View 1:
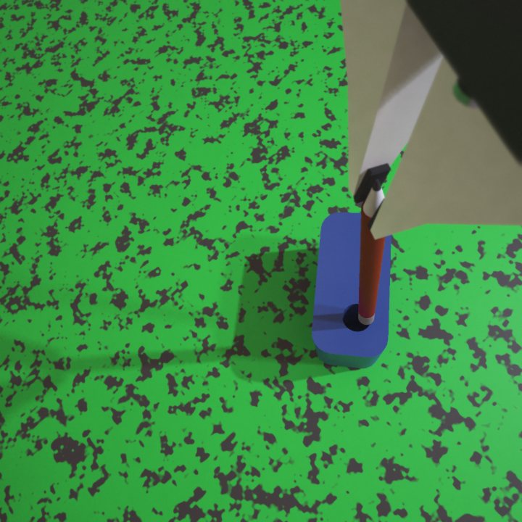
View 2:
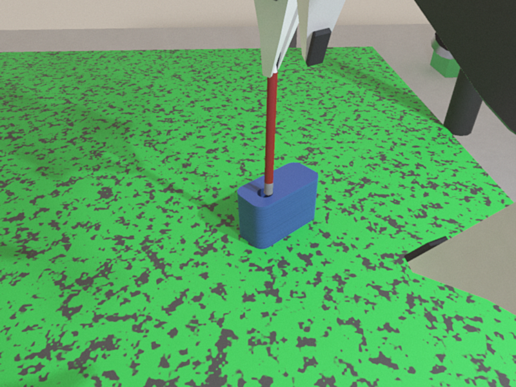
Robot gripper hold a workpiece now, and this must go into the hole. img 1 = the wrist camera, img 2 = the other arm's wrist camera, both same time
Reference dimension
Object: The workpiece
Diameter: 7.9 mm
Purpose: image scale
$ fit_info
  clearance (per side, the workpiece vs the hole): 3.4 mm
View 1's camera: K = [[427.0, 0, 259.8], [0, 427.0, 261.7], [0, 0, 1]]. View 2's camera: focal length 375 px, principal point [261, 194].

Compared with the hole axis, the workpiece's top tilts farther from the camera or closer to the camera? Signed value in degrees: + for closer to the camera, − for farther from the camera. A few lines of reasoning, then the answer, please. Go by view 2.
Lower end at [268, 193]
50 mm back along its center line: [270, 142]
If it were straight, that would be at [268, 144]
The difference has a component of 2.5 px farther from the camera
At about 0.59 px/mm, that's 2.5 / 0.59 = 4.2 mm
Its top leans asin(4.2 / 50) = 5° that way, so its lower end points closer to the camera
Answer: -5

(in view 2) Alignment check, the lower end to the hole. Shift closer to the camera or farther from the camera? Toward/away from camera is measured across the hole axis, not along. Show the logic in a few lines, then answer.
View 2: lower end at [268, 193], hole at [265, 192]
View 1: lower end at [366, 317], hole at [356, 317]
Let g be the gap along the axis, d the offset away from view 2's camera, and s the offset to the right in view 2
s ≈ 3.0 mm
In view 2 it looks -0.8 mm out along the axis: 0.81 g + 0.59 d = -0.8
In view 1 it looks 4.6 mm across the axis (right is positive): -0.84 d + 0.54 s = 4.6
Solving: g = 1.6 mm, d = -3.5 mm
Answer: farther

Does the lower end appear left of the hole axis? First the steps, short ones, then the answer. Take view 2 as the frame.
Lower end at [268, 193], hole at [265, 192]
Gap along the axis ≈ 1.7 mm
Pushed straight in, it lands at [268, 195]
Its miss has a component of 3.3 px right
Scale that way ≈ 1.11 px/mm
Offset = 3.3 / 1.11 = 3.0 mm
Answer: no

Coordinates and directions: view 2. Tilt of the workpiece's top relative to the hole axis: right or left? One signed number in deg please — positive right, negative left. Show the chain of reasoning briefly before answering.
Lower end at [268, 193]
50 mm back along its center line: [270, 142]
If it were straight, that would be at [268, 144]
The difference has a component of 1.9 px right
At about 1.22 px/mm, that's 1.9 / 1.22 = 1.6 mm
Its top leans asin(1.6 / 50) = 2° that way, so its lower end points left
Answer: 2
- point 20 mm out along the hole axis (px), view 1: [358, 308]
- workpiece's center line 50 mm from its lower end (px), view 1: [369, 281]
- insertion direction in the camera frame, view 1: [0.16, 0.34, 0.93]
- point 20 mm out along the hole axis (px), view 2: [264, 174]
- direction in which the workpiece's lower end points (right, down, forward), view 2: [-0.02, 0.85, 0.53]
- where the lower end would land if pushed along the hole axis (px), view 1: [365, 318]

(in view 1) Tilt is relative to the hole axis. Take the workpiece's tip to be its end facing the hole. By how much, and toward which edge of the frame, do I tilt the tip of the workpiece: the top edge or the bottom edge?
5° toward the top edge

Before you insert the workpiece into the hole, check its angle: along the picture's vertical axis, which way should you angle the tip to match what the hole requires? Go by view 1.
Up
